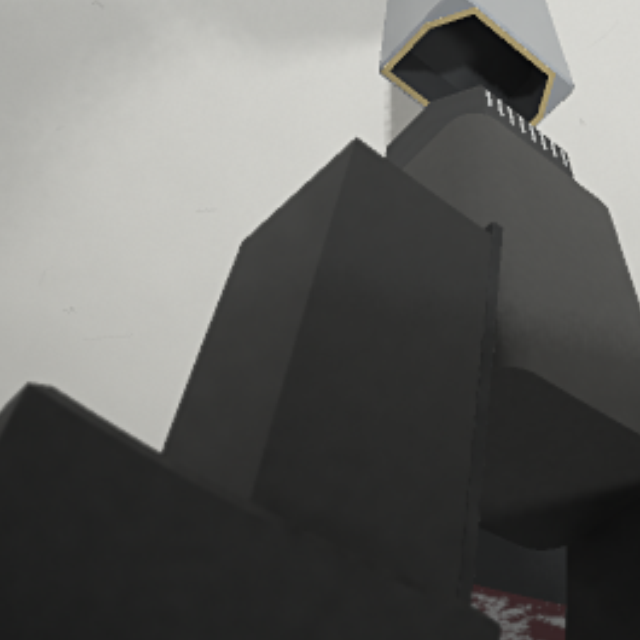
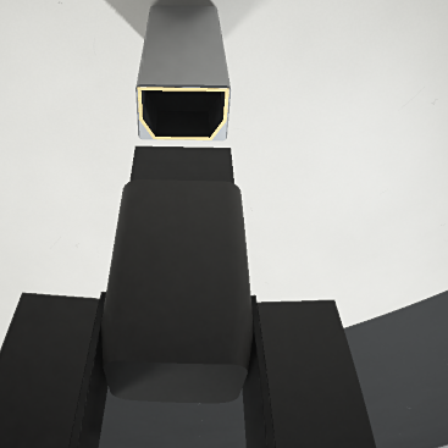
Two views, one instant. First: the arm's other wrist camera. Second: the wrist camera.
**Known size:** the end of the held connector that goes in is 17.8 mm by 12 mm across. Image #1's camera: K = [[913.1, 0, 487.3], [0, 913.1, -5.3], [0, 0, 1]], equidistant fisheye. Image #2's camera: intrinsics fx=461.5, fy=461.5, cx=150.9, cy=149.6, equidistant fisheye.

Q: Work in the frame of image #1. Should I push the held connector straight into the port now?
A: Yes. It's lined up and straight, so push it straight in.
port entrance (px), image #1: (477, 80)
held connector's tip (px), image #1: (486, 156)
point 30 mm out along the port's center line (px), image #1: (493, 212)
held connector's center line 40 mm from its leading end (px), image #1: (523, 435)
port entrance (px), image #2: (183, 114)
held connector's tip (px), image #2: (182, 170)
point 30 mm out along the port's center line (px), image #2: (181, 210)
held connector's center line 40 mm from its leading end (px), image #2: (175, 363)
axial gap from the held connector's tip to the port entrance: 19.1 mm
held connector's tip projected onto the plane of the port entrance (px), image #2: (183, 114)
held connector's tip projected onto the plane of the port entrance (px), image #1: (477, 79)
